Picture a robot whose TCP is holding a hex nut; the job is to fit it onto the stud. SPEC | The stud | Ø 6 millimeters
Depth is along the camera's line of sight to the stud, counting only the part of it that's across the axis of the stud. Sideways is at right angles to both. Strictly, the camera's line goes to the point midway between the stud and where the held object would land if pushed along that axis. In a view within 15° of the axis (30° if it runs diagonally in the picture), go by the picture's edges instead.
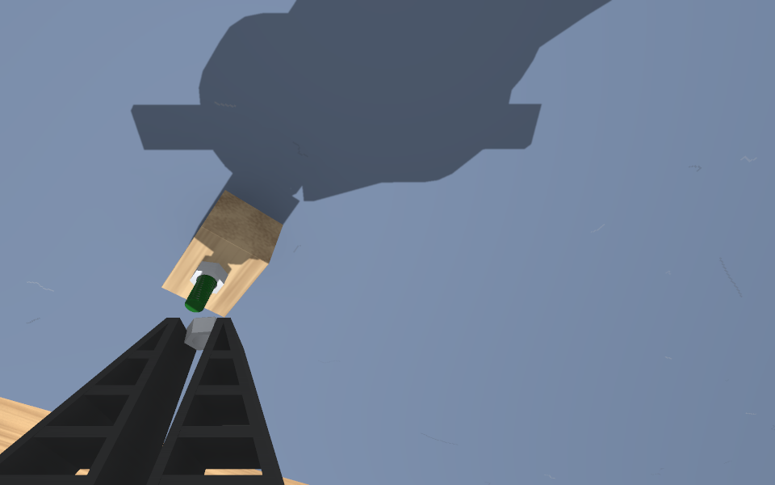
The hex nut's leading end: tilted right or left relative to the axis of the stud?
Left
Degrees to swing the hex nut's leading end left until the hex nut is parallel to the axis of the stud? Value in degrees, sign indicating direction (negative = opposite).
-15
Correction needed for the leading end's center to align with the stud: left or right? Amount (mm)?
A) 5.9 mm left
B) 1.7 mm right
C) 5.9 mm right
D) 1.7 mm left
A
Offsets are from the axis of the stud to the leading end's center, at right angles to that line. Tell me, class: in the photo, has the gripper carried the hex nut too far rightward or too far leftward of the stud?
It has carried it too far rightward.
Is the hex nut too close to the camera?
Yes.
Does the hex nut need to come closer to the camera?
No.
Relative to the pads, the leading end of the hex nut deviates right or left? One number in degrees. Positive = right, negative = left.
-11
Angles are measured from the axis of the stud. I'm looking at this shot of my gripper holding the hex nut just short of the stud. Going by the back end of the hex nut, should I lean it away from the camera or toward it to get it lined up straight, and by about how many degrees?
Toward the camera, 4°
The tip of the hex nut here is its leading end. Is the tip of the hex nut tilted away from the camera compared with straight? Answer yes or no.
no
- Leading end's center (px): (207, 325)
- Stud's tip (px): (194, 306)
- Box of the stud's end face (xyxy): [184, 299, 203, 312]
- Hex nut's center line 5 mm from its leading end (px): (205, 340)
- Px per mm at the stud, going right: 3.4
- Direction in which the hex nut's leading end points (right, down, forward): [-0.19, -0.72, 0.67]
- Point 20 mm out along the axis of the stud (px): (166, 359)
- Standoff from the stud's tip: 8.1 mm
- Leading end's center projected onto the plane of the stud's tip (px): (216, 306)
